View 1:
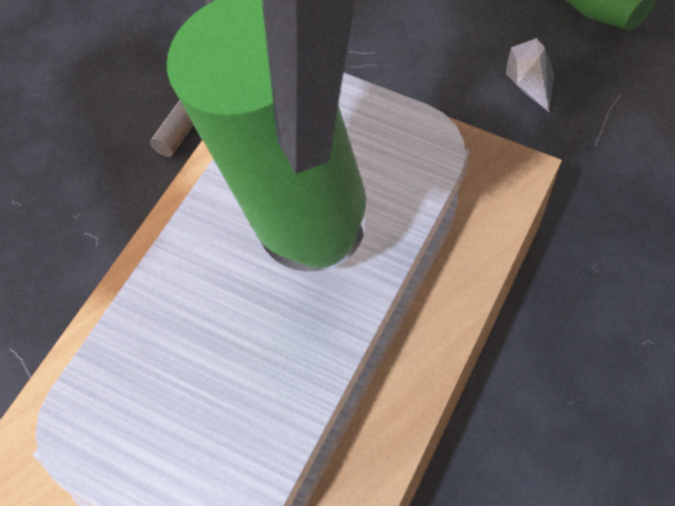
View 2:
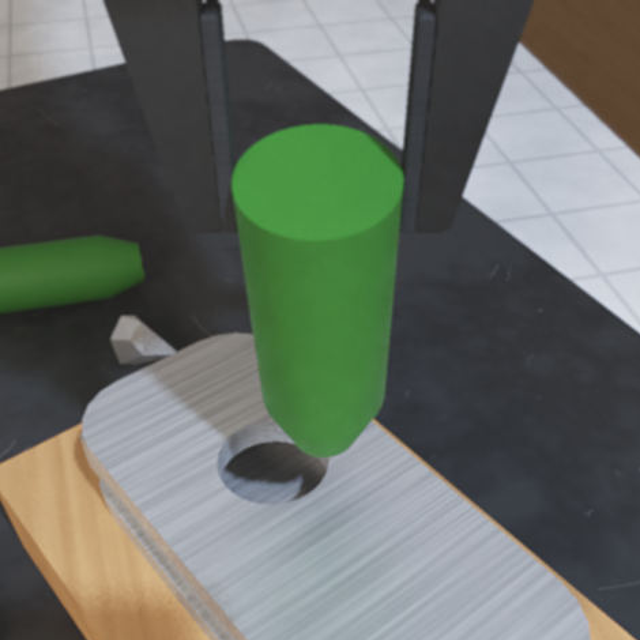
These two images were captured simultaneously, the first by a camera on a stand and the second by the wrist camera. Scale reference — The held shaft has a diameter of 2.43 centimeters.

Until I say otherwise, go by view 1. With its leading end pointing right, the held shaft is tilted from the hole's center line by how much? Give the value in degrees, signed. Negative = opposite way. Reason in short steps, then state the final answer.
Leading end at (321, 238)
50 mm back along its center line: (263, 103)
If it were straight, that would be at (313, 87)
The difference has a component of 51.2 px left
At about 5.86 px/mm, that's 51.2 / 5.86 = 8.7 mm
Its top leans asin(8.7 / 50) = 10° that way, so its leading end points right
Answer: 10
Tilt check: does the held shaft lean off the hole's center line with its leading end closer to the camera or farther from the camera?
Farther
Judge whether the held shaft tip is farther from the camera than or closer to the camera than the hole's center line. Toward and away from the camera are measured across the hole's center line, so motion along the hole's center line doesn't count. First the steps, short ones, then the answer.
View 1: leading end at (321, 238), hole at (311, 224)
View 2: leading end at (324, 428), hole at (272, 460)
Let g be the gap along the axis, d the offset away from view 1's camera, and s the offset to the right in view 1
s ≈ 2.2 mm
In view 1 it looks -3.2 mm out along the axis: 0.53 g + 0.85 d - 0.01 s = -3.2
In view 2 it looks 11.4 mm across the axis (right is positive): -0.9 d + 0.44 s = 11.4
Solving: g = 12.6 mm, d = -11.6 mm
Answer: Closer
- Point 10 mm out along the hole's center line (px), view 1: (309, 201)
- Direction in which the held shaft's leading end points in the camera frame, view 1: [0.18, 0.45, 0.88]
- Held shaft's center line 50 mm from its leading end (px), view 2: (319, 253)
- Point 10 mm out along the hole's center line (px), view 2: (270, 430)
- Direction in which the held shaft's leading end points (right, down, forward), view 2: [0.02, 0.50, 0.87]
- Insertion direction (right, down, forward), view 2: [0.00, 0.65, 0.76]
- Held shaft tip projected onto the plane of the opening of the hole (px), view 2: (324, 467)
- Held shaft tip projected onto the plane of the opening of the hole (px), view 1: (323, 266)
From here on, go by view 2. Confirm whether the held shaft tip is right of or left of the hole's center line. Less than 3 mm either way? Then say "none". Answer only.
Right
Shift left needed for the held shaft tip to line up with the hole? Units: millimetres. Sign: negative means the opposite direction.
11.5
